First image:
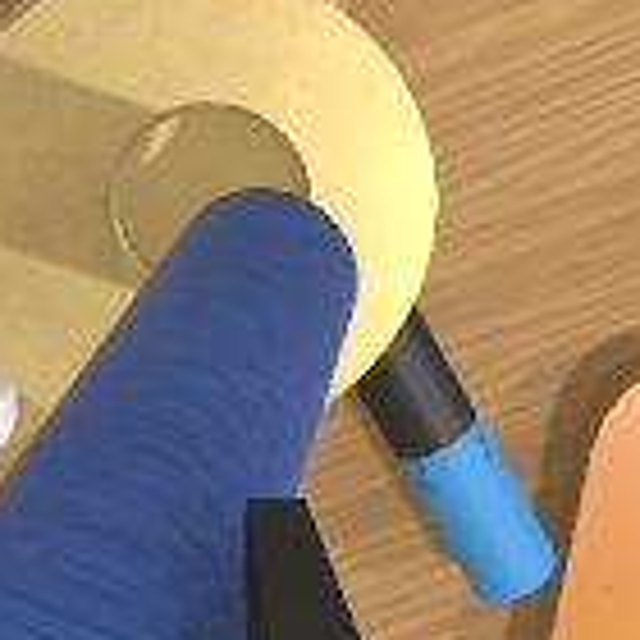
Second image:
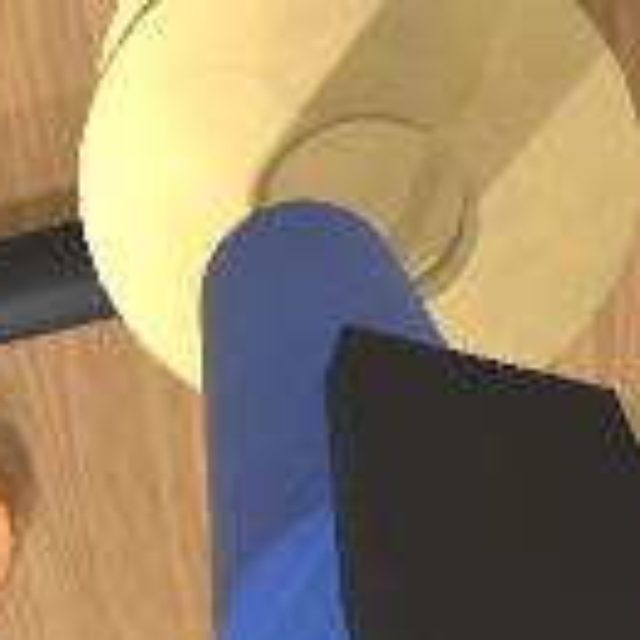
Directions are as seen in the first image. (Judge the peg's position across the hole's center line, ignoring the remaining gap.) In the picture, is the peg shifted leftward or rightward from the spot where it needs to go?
It's shifted rightward.
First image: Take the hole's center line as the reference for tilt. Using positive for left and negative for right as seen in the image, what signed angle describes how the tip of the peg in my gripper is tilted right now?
-14°
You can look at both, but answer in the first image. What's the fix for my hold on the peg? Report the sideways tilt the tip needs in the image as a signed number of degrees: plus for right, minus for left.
-14°
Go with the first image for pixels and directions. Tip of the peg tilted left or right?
Right
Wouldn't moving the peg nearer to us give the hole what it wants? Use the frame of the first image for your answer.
Yes
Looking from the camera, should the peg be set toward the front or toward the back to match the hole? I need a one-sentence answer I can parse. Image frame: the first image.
It should be set toward the front.
